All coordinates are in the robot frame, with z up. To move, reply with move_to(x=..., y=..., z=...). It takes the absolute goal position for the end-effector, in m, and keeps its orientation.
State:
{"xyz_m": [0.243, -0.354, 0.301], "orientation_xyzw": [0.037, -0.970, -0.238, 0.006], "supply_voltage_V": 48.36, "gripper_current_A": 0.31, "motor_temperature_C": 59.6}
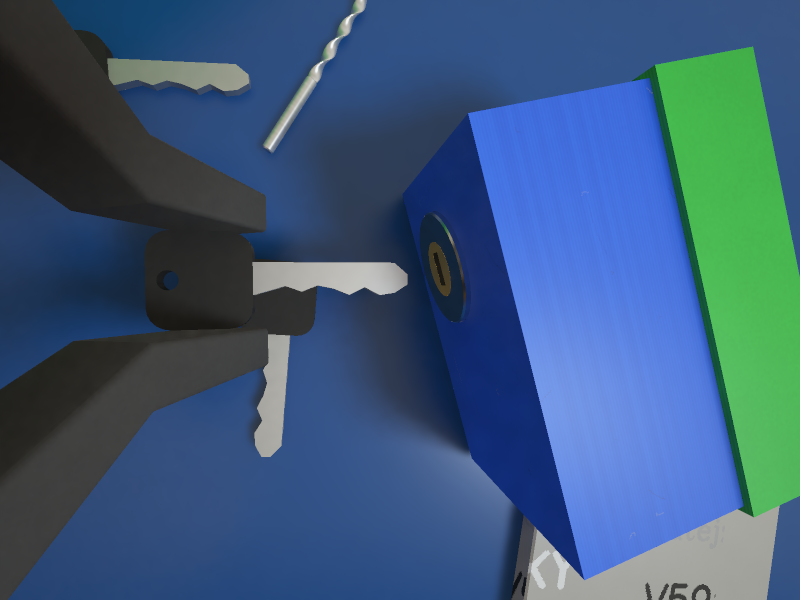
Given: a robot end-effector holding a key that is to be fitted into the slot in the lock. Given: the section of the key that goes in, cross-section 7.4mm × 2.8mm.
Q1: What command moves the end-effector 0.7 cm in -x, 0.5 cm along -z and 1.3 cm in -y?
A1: move_to(x=0.236, y=-0.367, z=0.296)
